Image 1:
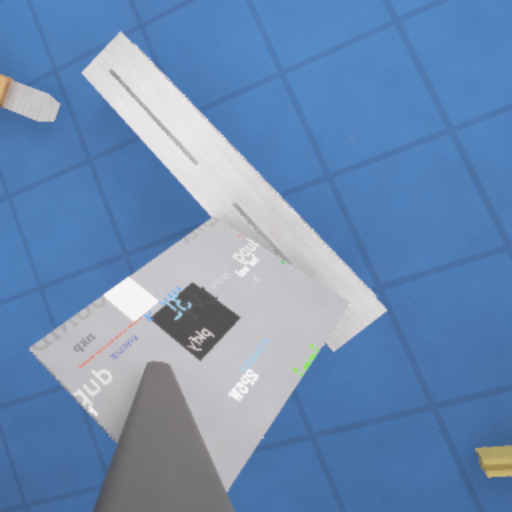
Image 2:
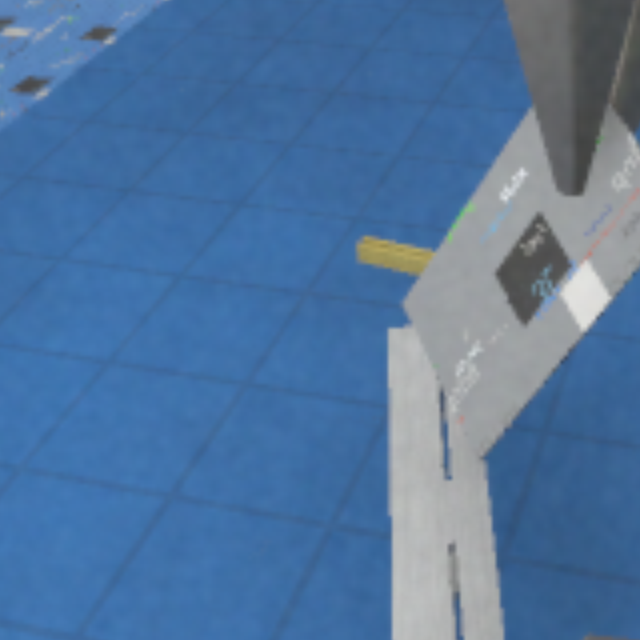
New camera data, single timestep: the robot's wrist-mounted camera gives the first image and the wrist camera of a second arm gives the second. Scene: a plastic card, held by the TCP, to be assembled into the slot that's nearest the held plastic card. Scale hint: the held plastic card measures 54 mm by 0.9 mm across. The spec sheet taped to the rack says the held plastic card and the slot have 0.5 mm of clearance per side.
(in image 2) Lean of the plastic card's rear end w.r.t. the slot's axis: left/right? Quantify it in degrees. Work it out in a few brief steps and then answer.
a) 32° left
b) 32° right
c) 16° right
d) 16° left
Tip at x=439, y=379
50 mm back along its center line: x=538, y=243
If it were straight, that would be at x=422, y=217
The difference has a component of 113.3 px right
At about 4.29 px/mm, that's 113.3 / 4.29 = 26.4 mm
Its rear end leans asin(26.4 / 50) = 32° that way, so its tip points left
Answer: b

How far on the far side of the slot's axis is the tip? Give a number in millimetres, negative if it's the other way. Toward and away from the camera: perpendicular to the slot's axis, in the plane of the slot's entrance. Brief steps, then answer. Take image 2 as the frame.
Tip at x=439, y=379, slot at x=442, y=406
Gap along the axis ≈ 13.0 mm
Pushed straight in, it lands at x=442, y=415
Its miss has a component of 9.2 px to the near side
Scale that way ≈ 2.51 px/mm
Offset = 9.2 / 2.51 = 3.7 mm
Answer: -3.7

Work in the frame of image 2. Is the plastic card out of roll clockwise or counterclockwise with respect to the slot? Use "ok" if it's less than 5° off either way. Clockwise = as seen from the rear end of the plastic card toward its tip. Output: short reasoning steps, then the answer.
Across its tip, its midline runs from x=404, y=307 to x=476, y=458
Matched to the slot, that would run from x=436, y=315 to x=442, y=452
So it's rolled about 22° counterclockwise
Answer: counterclockwise

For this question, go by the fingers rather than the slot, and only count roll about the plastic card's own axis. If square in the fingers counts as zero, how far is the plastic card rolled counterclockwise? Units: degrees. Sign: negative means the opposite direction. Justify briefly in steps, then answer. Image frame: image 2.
Across its tip, its midline runs from x=404, y=307 to x=476, y=458
Square in the fingers, that would run from x=399, y=307 to x=481, y=457
So it's rolled about 4° clockwise
Answer: -4
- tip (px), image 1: x=276, y=256
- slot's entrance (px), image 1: x=283, y=257
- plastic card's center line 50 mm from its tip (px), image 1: x=195, y=337
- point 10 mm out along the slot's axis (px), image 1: x=283, y=263
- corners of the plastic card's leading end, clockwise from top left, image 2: x=403, y=307, x=406, y=307, x=478, y=457, x=475, y=458
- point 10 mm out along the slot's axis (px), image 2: x=439, y=378
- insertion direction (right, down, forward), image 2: [0.02, 0.75, 0.66]
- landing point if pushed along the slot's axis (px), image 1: x=276, y=250

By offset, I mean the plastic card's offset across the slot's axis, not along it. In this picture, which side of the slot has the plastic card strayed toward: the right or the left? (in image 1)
It has strayed toward the left.

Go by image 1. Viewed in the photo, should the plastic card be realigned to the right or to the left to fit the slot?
Right

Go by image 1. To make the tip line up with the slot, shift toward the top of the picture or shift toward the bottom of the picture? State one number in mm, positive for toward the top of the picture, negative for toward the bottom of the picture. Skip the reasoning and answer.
-2.7

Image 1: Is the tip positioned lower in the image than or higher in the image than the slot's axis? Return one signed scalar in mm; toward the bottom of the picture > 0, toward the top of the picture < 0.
-2.7
